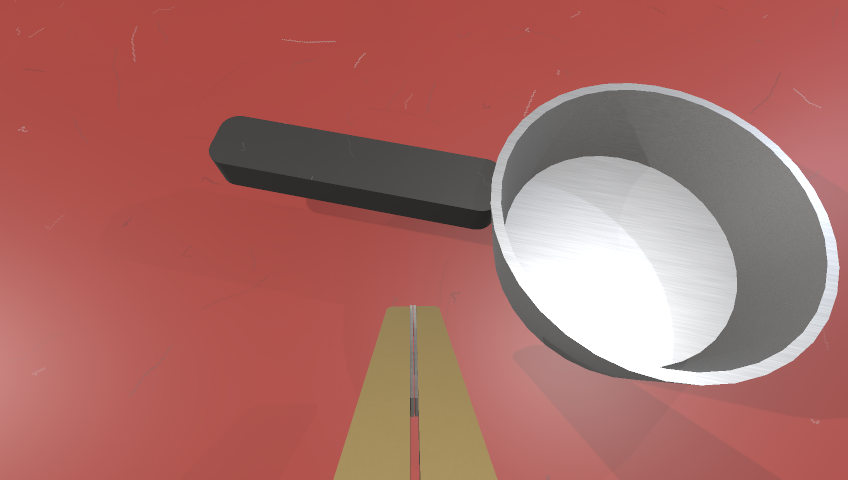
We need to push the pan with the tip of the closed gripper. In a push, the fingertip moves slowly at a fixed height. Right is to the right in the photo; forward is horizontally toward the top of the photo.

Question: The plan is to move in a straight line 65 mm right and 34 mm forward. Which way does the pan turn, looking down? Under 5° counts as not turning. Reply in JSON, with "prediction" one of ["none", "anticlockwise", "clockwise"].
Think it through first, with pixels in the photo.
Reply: The push goes from [413, 313] to [601, 220].
In the photo, it goes mostly right.
The center of mass is at [603, 234]. Projected to the push's height, it's at [621, 213].
The push's line passes through the center of mass.
Pushing right, through the center of mass, slides it with almost no turn.
Answer: {"prediction": "none"}

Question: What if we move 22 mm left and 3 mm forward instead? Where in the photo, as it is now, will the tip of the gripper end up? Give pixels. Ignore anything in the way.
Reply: [343, 303]

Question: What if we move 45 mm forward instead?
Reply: [414, 190]
